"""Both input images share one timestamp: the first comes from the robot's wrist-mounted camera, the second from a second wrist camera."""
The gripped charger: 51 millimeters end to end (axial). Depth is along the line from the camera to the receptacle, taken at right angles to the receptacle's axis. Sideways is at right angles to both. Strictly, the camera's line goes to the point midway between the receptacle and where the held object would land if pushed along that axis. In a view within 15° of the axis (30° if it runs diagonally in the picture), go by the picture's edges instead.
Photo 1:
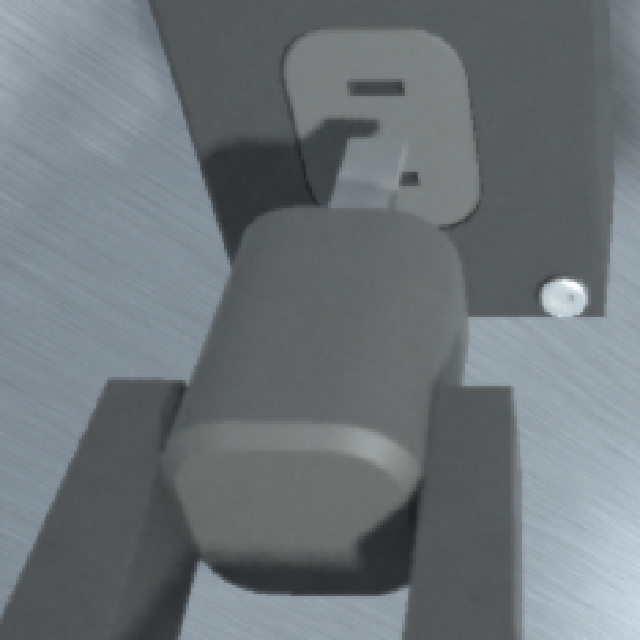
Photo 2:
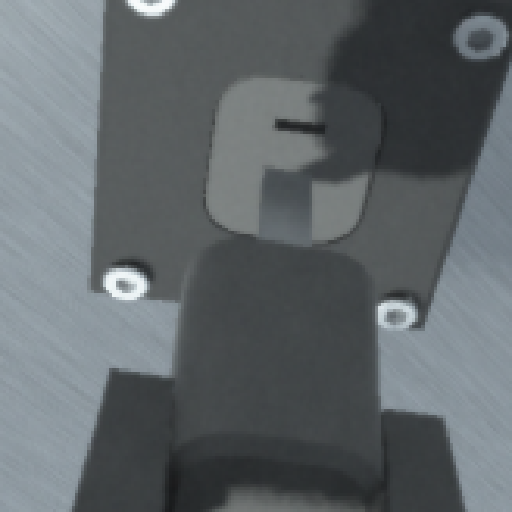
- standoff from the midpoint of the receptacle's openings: 10.6 mm
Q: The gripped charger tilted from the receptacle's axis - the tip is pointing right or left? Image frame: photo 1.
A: left
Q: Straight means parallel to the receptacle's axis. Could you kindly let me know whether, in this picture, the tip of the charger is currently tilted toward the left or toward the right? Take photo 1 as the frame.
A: The tip is tilted toward the left.
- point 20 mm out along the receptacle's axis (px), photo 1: (353, 229)
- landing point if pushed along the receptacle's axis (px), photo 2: (279, 158)
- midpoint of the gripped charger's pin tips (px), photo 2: (278, 211)
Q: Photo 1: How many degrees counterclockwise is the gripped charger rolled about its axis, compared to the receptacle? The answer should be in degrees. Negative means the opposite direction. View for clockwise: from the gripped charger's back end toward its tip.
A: -2.1
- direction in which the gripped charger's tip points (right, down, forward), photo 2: [0.02, -0.77, 0.64]
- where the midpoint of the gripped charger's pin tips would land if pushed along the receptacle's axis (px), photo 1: (401, 140)
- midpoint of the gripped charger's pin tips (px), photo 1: (386, 188)
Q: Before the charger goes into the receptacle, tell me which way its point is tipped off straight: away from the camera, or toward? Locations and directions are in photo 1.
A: Toward
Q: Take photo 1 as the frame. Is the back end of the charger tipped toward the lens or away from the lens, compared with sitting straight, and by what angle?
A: Away from the lens, 1.6°
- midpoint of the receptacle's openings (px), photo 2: (292, 164)
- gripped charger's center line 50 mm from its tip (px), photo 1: (303, 518)
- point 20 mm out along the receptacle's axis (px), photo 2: (291, 268)
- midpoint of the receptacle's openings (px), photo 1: (384, 135)
